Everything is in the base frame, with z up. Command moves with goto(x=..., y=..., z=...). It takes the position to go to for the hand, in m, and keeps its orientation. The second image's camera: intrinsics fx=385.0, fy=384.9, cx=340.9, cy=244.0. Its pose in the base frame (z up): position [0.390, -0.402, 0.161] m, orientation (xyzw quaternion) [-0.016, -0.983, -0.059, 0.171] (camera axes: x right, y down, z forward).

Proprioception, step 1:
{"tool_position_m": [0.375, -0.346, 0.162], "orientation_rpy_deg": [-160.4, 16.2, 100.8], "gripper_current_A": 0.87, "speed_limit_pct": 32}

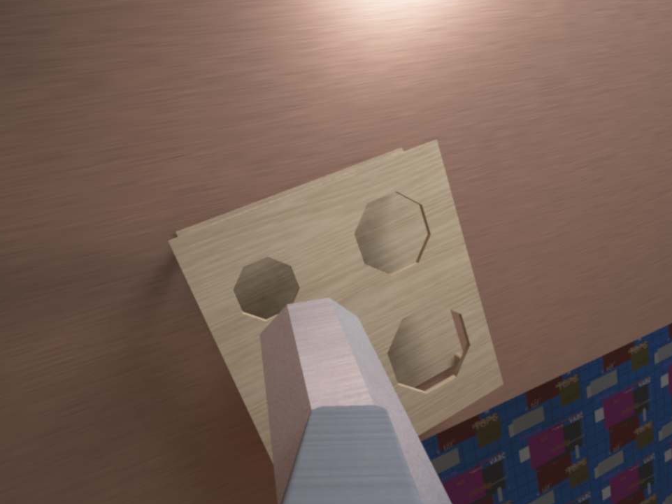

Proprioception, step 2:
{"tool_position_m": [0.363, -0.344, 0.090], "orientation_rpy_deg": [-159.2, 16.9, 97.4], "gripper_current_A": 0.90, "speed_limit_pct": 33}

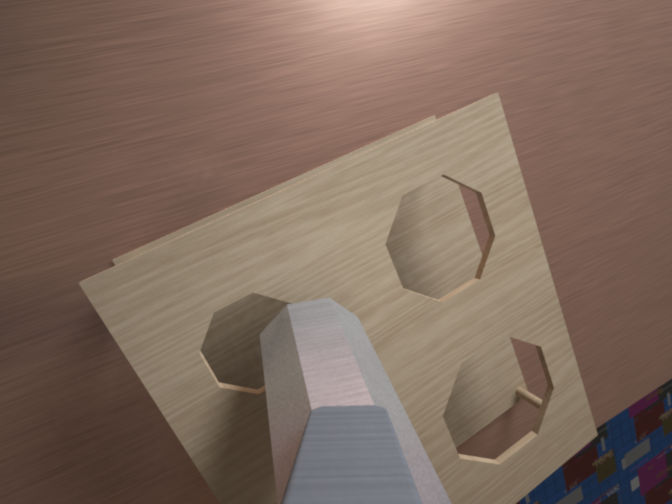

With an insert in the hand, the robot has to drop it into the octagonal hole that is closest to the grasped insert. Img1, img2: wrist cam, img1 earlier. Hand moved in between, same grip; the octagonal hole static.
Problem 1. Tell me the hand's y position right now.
-0.344 m
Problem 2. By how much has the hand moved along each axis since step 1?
[-0.012, 0.002, -0.072]
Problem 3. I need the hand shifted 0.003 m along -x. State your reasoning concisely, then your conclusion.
Now at [0.363, -0.344, 0.090]
Move by [-0.003, 0.000, 0.000]
x: 0.363 - 0.003 = 0.360
y: -0.344 + 0.000 = -0.344
z: 0.090 + 0.000 = 0.090
So: goto(x=0.360, y=-0.344, z=0.090)
